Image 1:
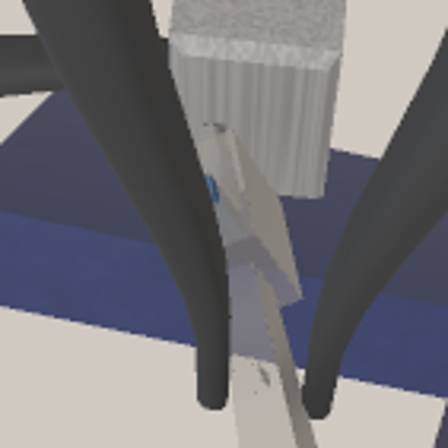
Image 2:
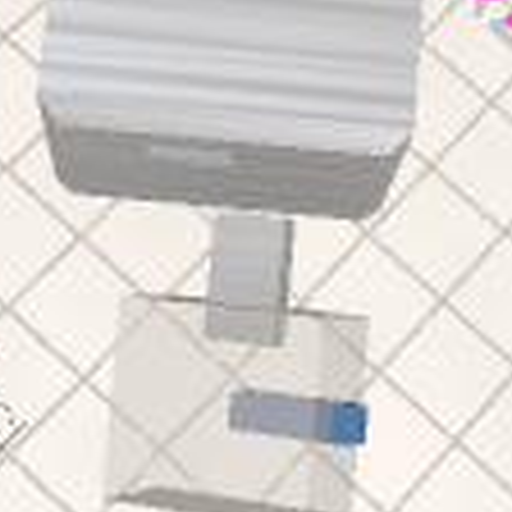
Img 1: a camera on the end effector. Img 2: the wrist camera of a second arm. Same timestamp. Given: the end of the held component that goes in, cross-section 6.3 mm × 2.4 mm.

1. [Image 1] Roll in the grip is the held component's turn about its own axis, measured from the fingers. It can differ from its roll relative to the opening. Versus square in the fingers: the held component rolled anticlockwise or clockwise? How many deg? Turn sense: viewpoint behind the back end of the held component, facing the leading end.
25° anticlockwise
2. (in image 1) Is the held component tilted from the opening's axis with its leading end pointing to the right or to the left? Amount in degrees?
15° left
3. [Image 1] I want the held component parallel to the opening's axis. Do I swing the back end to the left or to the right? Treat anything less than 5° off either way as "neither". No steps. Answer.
left
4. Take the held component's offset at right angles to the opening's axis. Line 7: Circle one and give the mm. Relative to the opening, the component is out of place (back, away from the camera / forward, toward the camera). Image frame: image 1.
Forward, toward the camera, 5.8 mm
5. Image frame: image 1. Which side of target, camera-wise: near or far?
Near.
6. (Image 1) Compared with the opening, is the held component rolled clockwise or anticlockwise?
anticlockwise
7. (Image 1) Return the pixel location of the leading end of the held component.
(214, 138)
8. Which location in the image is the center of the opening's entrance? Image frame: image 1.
(214, 140)
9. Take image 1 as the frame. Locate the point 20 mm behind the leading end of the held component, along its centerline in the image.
(239, 255)
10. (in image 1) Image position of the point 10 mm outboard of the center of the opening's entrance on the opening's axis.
(208, 195)
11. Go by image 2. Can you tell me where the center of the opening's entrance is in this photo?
(190, 154)
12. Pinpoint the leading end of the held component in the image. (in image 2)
(255, 215)
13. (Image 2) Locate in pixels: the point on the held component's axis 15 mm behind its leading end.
(238, 395)
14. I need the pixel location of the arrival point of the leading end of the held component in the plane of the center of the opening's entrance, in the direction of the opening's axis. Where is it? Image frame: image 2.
(259, 162)
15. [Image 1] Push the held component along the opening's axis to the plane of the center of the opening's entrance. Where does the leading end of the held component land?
(217, 112)
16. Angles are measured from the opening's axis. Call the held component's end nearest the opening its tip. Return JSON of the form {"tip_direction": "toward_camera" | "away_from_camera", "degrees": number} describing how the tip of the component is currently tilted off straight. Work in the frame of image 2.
{"tip_direction": "toward_camera", "degrees": 15}
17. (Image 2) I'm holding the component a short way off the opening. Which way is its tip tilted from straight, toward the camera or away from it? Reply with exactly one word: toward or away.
toward
